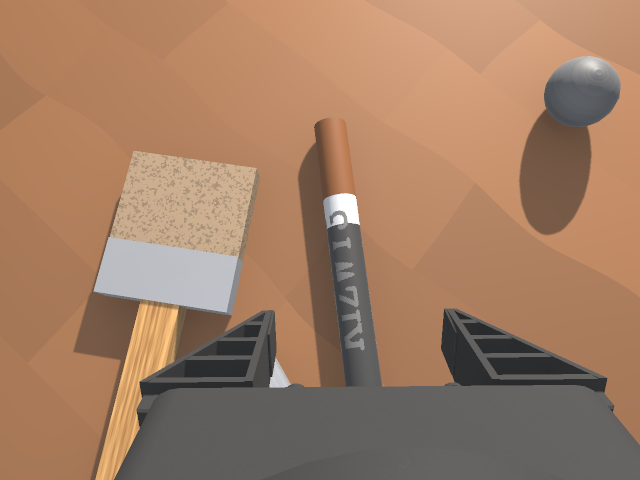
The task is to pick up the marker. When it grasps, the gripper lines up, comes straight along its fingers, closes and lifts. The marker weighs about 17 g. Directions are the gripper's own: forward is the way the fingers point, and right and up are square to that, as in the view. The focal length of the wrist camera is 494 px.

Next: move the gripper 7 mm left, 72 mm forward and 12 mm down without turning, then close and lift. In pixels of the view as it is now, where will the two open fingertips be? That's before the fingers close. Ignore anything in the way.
(277, 275) and (391, 274)

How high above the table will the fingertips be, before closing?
9 mm

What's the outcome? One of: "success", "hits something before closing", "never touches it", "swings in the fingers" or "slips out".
success

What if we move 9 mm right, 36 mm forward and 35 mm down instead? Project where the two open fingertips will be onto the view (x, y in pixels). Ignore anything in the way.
(310, 360) and (440, 359)

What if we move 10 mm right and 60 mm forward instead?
(311, 259) and (434, 257)

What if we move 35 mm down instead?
(280, 420) and (435, 418)

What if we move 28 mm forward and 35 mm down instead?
(286, 373) and (420, 371)

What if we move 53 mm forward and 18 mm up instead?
(285, 226) and (415, 224)

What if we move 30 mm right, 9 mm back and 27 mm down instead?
(369, 420) and (536, 419)

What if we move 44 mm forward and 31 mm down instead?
(288, 340) and (413, 339)

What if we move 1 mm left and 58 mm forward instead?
(286, 261) and (410, 260)
